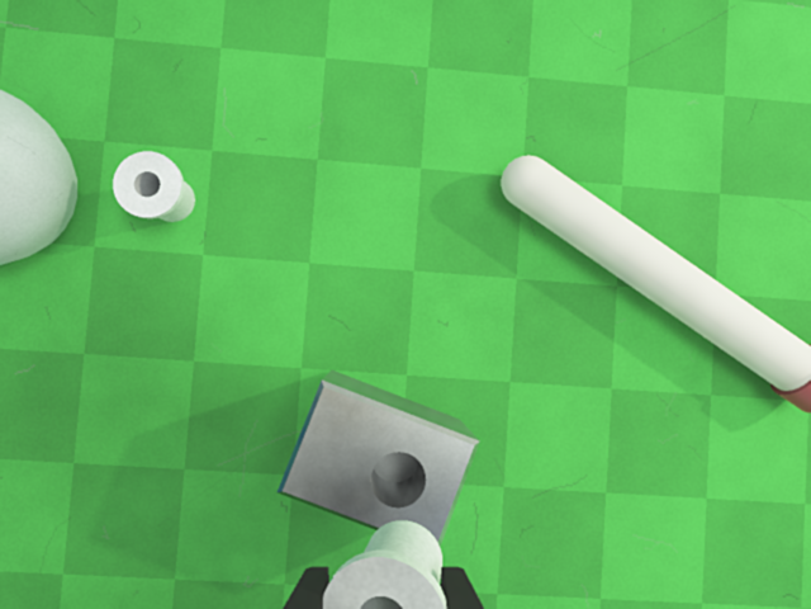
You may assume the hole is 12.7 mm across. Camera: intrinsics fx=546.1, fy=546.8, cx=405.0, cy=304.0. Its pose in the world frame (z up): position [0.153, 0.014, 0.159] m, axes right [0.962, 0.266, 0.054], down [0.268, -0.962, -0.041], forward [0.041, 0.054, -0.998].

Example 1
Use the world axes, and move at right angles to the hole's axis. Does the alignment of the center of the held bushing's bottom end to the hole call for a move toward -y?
no
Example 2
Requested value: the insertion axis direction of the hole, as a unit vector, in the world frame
[0.00, 0.00, -1.00]
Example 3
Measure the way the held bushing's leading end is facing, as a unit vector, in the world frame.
[0.19, 0.10, -0.98]
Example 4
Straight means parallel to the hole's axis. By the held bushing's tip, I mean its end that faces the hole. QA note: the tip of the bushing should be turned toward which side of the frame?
Left
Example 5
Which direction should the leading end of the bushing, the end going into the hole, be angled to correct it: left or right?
left
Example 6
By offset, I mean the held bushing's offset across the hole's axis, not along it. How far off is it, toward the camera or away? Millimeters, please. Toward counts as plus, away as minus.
-2.4 mm
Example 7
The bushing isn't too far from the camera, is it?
Yes, it is.
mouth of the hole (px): [398, 479]
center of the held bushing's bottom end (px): [404, 559]
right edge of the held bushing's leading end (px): [442, 556]
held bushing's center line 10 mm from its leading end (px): [392, 591]
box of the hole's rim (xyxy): [370, 451, 426, 507]
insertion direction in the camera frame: [-0.05, 0.04, 1.00]
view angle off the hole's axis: 16 degrees
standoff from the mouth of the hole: 0.0367 m
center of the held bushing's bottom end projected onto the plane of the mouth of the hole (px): [395, 491]
